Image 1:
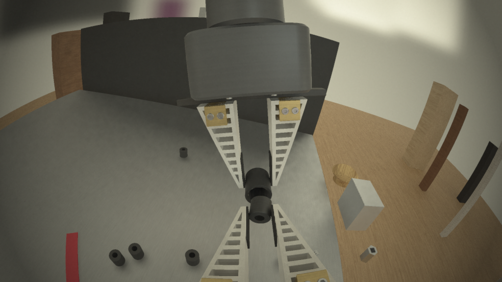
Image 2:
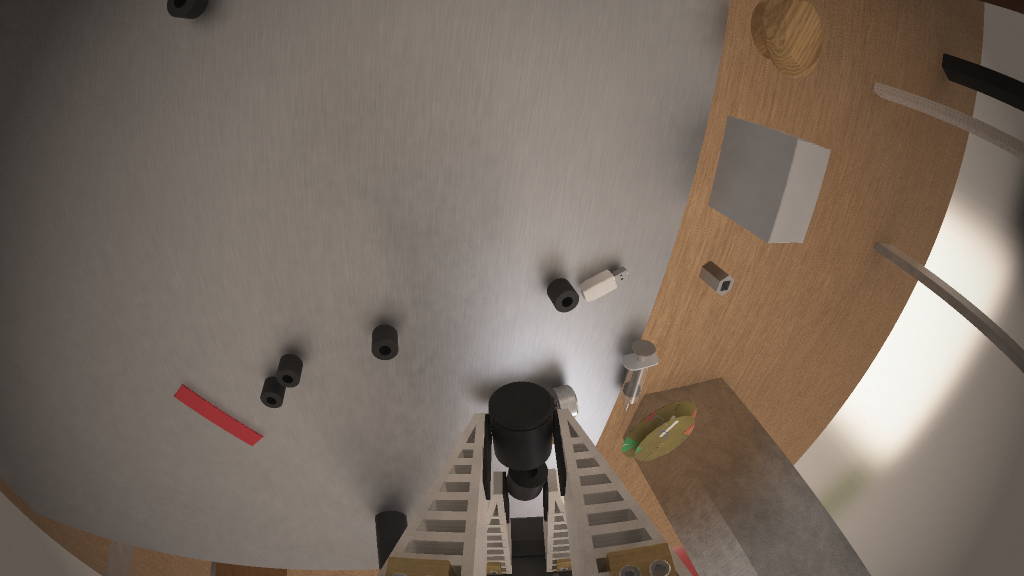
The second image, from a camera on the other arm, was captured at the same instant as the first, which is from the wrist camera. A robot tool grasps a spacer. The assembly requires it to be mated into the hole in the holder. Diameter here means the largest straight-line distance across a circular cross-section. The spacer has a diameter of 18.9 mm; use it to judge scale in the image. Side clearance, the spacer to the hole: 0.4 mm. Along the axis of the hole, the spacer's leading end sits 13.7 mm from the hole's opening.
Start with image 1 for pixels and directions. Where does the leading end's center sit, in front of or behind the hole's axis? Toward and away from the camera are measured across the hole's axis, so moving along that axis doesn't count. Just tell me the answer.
In front
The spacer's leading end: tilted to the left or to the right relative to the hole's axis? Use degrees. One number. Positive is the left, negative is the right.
-8.6
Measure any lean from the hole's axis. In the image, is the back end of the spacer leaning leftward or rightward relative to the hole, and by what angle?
Leftward, 8.6°
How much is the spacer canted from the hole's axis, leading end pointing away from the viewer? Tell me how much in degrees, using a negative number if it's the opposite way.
-7.7
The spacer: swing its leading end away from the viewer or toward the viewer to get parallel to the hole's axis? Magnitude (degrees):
7.7 degrees away
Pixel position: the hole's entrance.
[258, 195]
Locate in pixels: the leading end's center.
[261, 202]
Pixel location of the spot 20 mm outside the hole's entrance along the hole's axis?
[259, 210]
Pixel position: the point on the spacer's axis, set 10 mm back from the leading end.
[260, 211]
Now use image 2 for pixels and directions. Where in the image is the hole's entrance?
[522, 447]
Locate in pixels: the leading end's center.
[528, 470]
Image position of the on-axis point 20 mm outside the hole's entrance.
[524, 470]
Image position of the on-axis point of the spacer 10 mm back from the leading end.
[525, 479]
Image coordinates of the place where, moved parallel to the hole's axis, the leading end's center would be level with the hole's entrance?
[528, 454]
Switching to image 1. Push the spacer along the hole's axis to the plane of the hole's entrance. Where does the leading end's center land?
[260, 192]
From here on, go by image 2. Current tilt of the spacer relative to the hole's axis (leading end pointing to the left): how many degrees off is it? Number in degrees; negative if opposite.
-8.6
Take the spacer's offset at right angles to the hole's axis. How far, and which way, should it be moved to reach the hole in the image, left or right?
2.2 mm left
